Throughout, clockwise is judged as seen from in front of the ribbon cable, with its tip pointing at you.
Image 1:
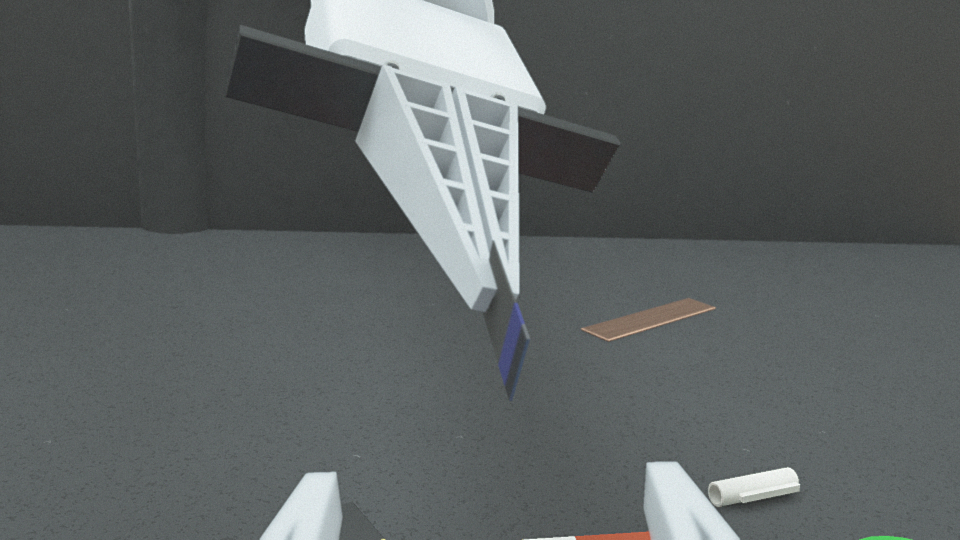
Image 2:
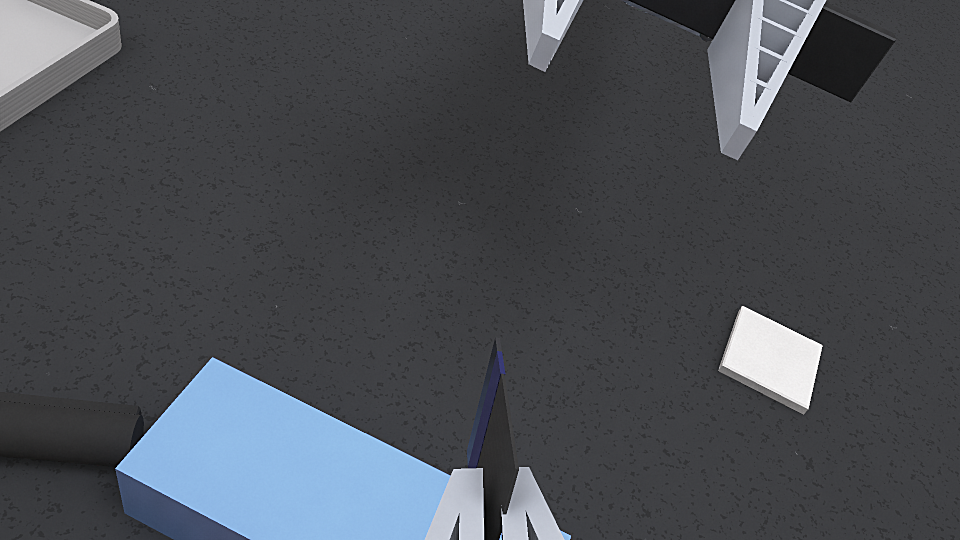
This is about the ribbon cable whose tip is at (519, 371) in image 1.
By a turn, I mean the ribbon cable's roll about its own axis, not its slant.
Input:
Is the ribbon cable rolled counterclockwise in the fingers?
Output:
Yes
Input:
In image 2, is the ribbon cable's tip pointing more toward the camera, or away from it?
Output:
Away
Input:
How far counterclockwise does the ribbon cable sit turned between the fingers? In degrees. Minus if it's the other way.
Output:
14
